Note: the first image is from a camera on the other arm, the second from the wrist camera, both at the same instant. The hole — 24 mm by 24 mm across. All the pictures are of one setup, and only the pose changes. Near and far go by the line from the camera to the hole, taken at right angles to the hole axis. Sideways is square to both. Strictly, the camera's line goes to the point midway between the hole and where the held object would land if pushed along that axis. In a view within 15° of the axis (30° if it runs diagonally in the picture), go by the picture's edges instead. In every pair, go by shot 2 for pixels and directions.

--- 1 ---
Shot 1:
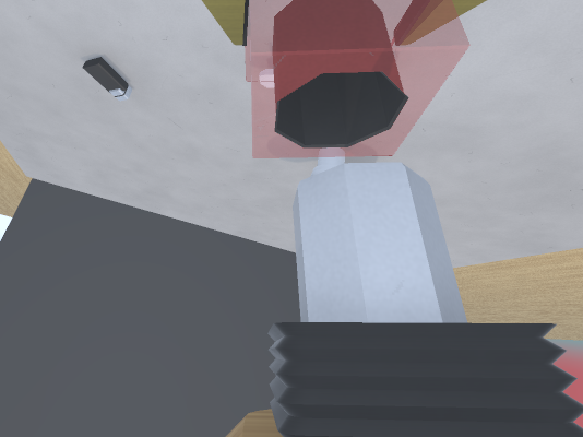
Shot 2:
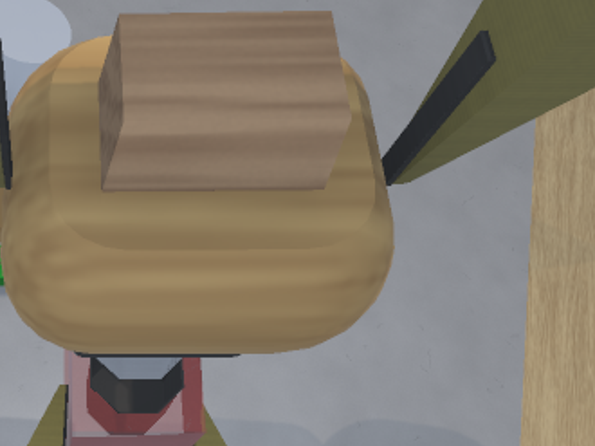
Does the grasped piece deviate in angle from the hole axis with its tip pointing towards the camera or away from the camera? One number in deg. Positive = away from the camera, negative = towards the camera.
0
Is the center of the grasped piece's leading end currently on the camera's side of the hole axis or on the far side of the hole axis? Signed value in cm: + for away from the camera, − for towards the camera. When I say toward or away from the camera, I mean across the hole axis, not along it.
0.14
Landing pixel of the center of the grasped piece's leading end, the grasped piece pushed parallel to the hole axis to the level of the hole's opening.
(129, 361)

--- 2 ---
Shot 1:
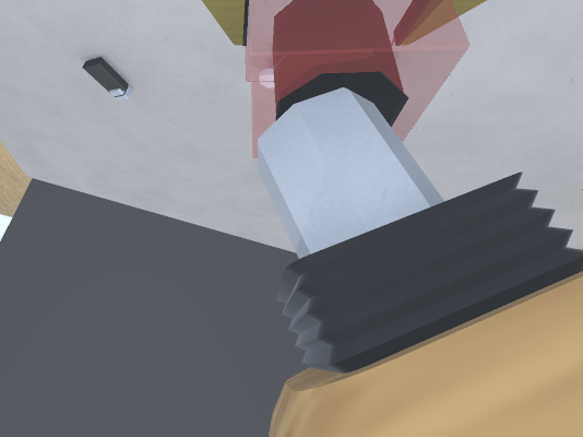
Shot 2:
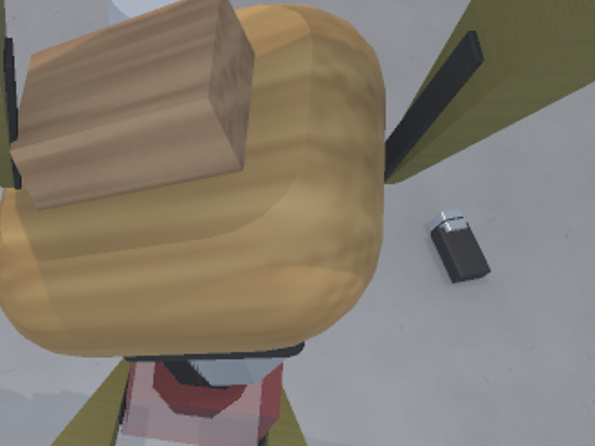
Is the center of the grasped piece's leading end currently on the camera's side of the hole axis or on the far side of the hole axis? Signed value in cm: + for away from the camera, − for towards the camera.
-0.08
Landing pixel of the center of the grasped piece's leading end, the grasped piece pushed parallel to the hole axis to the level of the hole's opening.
(234, 349)
